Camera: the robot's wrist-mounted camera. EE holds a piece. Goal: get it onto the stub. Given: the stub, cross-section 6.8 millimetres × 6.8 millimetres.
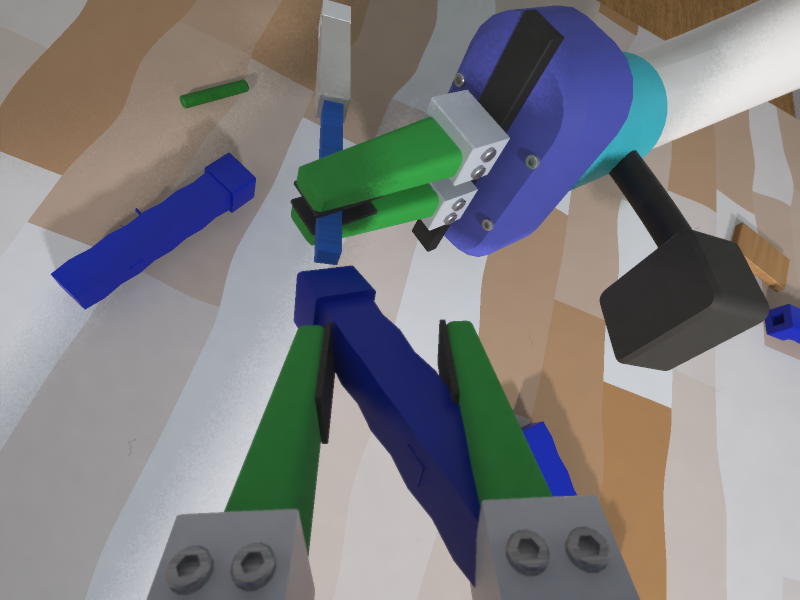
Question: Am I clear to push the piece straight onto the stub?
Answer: Not yet. Tilt the piece's tail end 24° left and 25° away from the camera, pivoting on its leading end. Move the piece 1 mm right and 1 mm towards the camera. Then guide it straight on.
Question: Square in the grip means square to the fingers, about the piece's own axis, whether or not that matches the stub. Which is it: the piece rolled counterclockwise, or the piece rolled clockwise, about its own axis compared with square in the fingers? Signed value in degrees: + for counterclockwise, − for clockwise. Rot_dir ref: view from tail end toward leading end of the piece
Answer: -12
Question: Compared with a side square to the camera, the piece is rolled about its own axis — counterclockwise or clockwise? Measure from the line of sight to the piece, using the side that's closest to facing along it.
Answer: clockwise
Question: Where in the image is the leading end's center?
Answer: (323, 293)
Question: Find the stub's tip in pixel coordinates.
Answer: (327, 258)
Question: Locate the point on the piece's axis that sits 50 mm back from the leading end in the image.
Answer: (419, 422)
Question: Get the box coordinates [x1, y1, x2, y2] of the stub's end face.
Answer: [315, 250, 339, 265]
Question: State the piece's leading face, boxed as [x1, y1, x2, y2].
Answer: [292, 264, 354, 323]
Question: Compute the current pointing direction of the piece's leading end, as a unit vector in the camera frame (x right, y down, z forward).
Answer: [-0.51, -0.52, 0.69]
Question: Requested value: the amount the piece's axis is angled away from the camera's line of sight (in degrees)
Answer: 41°
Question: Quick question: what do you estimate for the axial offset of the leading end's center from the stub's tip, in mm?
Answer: 11 mm
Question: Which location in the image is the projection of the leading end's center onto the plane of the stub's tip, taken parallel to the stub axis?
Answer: (324, 261)
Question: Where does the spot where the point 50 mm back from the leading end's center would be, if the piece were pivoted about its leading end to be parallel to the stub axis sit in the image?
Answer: (317, 487)
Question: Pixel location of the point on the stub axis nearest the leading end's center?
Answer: (326, 291)
